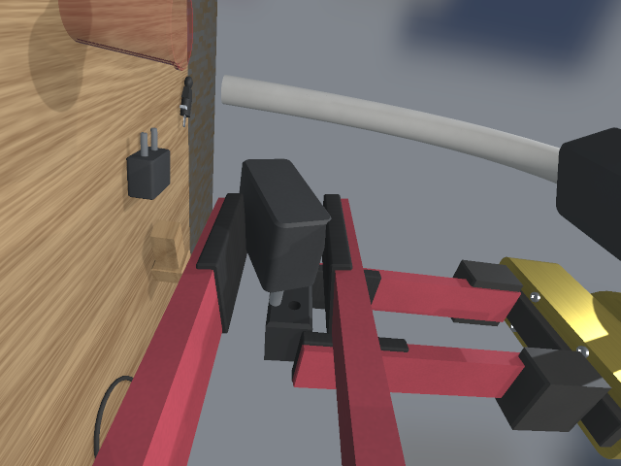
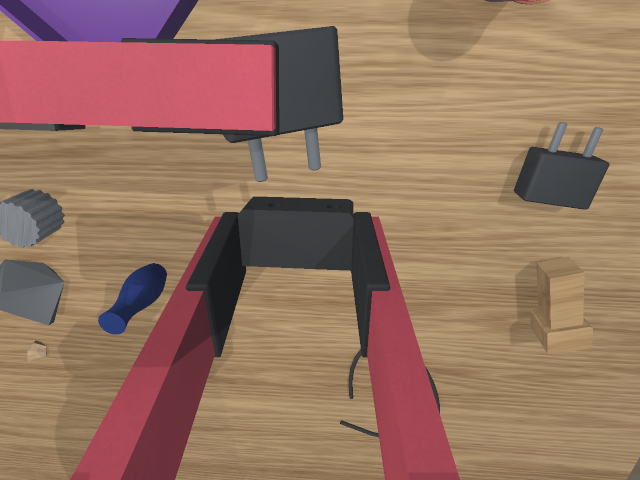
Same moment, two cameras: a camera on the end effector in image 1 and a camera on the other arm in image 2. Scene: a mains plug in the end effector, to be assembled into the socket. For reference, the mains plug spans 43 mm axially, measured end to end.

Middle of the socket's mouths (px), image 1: x=295, y=289
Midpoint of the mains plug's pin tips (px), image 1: x=266, y=283
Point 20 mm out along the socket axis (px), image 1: x=298, y=248
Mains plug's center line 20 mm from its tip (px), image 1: x=274, y=243
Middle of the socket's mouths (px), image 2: x=304, y=205
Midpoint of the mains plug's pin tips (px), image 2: x=288, y=174
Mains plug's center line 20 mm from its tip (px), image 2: x=280, y=114
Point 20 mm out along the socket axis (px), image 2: x=304, y=142
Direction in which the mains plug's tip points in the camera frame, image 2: [0.10, 0.87, 0.48]
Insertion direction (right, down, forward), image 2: [-0.01, 0.92, 0.39]
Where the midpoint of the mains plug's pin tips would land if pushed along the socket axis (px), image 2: x=289, y=195
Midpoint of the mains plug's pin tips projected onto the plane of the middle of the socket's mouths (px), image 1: x=266, y=298
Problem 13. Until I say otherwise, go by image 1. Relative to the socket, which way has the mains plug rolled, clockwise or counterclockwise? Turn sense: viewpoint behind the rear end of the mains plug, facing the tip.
Counterclockwise
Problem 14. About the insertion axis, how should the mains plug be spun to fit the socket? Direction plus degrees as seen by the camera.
CW 23.8°
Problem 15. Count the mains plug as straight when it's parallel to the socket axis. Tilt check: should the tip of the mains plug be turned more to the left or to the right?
right
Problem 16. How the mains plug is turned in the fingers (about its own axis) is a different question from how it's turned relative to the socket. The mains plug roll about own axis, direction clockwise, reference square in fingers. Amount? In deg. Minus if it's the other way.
-23.0
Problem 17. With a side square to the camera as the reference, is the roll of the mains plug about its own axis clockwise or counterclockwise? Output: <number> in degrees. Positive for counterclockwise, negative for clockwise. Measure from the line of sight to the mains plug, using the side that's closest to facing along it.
25.7
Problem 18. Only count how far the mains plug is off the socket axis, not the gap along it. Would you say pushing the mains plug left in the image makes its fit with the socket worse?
Yes
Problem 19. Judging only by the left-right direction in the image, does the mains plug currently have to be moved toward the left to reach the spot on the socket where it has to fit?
No
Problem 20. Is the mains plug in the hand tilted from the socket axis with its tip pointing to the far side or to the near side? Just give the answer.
Far side
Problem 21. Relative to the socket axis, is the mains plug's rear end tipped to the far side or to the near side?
Near side
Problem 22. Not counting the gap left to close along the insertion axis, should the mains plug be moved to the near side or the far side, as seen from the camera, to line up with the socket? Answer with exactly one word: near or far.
far
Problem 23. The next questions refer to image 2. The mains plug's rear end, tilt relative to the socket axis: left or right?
Left
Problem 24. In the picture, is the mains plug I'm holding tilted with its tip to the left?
No
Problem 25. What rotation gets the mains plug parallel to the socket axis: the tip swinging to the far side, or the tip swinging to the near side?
Near side
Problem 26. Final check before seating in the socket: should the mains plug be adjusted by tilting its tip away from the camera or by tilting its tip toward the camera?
It should be adjusted by tilting its tip 5.5° toward the camera.
